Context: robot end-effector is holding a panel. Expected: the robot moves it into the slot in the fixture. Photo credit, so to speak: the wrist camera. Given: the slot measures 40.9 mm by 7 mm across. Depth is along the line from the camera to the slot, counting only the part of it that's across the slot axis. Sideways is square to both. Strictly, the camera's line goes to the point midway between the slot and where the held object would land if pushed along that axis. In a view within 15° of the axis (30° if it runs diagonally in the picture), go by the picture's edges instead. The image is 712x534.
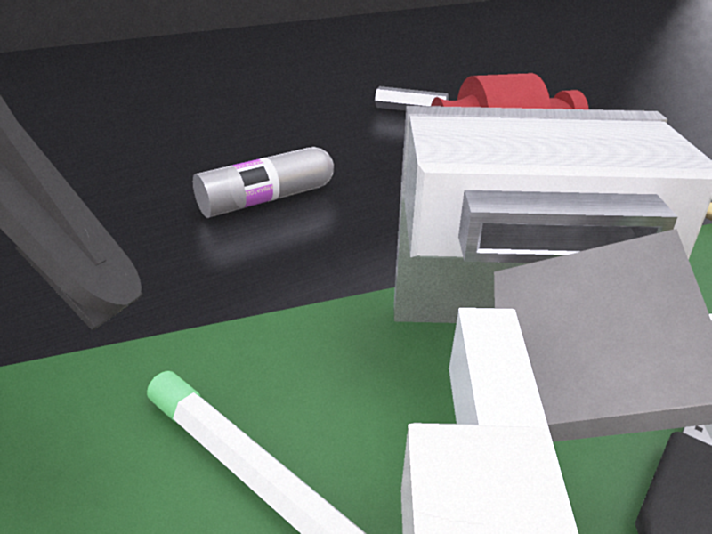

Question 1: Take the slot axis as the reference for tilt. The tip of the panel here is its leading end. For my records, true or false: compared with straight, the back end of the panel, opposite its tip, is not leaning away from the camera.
False
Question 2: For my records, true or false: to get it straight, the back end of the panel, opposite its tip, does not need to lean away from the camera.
True
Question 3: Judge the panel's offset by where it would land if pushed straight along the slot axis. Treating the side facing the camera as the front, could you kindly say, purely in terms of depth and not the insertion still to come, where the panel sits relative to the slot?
Behind it
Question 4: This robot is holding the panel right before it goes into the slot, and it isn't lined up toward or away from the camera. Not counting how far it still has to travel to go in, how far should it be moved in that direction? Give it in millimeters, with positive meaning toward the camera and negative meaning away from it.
+3.4 mm
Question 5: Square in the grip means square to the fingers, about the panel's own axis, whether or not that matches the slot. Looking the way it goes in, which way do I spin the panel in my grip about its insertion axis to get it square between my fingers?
Clockwise
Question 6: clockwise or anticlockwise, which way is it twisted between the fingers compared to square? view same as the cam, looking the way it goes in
anticlockwise
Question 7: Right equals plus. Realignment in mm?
-0.6 mm
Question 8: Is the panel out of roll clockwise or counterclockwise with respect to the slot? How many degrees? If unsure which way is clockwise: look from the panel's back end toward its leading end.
Counterclockwise, 27°
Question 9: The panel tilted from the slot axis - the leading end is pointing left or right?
Right
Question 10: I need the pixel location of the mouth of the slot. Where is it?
(568, 239)
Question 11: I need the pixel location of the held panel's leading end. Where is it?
(582, 260)
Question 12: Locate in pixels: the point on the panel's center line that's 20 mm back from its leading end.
(594, 324)
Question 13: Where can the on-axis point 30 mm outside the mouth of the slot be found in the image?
(611, 319)
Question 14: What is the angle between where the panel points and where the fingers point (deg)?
9°
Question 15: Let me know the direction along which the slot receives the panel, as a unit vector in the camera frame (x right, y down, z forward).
[0.02, -0.55, 0.83]
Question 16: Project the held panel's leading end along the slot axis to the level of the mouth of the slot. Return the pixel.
(576, 248)
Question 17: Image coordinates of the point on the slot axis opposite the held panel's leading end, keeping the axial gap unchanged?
(574, 251)
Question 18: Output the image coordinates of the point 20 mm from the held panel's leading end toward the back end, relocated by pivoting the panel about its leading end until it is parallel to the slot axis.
(612, 313)
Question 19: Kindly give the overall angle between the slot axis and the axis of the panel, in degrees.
12°
